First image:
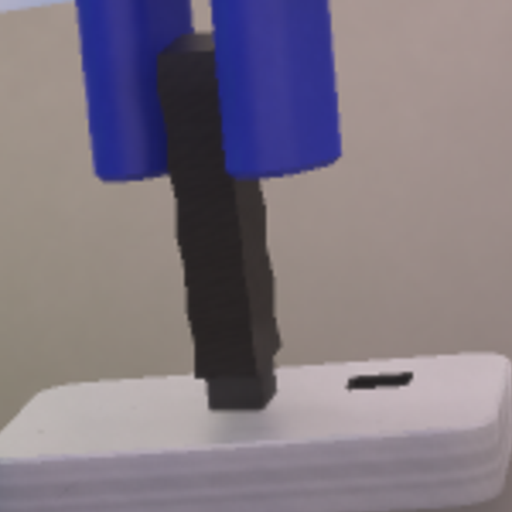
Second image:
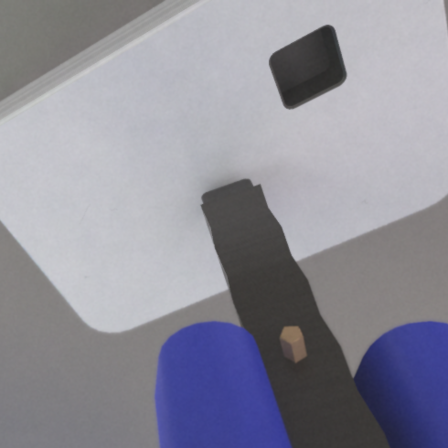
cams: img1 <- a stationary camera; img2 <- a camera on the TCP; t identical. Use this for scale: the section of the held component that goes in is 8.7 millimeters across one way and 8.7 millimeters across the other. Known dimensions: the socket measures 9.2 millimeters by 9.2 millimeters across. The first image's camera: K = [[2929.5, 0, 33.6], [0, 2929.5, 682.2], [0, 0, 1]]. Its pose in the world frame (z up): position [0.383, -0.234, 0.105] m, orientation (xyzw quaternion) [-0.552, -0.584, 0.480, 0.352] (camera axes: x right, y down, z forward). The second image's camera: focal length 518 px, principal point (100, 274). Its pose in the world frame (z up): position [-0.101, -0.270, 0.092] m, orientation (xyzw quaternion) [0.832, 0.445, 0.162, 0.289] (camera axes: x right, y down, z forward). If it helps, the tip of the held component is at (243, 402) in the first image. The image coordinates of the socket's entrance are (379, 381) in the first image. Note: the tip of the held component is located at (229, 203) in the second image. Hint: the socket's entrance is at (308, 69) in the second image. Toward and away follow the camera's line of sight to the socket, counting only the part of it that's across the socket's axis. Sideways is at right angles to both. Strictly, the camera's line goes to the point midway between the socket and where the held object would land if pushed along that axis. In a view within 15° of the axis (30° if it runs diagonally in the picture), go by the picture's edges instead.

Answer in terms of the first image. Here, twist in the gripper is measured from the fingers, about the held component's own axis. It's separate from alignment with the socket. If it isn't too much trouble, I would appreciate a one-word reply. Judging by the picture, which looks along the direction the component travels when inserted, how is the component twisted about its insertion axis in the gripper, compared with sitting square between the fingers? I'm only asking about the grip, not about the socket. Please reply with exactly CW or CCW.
CCW
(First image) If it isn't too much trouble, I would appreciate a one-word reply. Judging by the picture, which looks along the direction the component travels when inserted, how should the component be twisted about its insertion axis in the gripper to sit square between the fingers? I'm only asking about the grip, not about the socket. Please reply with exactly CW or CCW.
CW
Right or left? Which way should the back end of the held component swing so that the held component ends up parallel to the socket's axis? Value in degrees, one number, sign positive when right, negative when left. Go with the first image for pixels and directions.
1
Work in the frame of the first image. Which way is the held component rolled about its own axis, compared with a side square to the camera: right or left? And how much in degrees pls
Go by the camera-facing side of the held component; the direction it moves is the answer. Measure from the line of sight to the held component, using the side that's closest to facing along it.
Unclear from this view: probably between 29° left and 2° left. I'd look again from closer, or from another side.
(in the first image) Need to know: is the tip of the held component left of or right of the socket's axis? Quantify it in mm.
20.7 mm left
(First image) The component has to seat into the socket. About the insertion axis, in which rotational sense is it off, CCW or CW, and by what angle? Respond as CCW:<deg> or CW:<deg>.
CW:8
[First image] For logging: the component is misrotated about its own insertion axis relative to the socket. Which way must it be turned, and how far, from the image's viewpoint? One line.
counterclockwise 8 degrees
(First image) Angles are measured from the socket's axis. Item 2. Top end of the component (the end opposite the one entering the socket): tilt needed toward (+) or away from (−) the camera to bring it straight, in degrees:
-6°
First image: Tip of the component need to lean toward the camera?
Yes
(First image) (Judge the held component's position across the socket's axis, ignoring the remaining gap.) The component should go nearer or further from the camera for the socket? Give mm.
Further, 12.5 mm.
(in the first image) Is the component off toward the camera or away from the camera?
toward the camera
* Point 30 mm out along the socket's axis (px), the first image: (362, 185)
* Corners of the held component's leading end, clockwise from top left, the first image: (224, 393), (277, 392), (263, 410), (209, 412)
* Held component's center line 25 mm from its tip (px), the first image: (223, 240)
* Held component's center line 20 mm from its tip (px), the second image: (262, 283)
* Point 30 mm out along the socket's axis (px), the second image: (399, 158)
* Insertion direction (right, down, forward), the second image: [-0.01, -0.63, 0.78]
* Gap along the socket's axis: 1.5 mm
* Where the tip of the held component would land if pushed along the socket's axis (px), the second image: (227, 199)
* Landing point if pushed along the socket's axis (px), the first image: (244, 412)
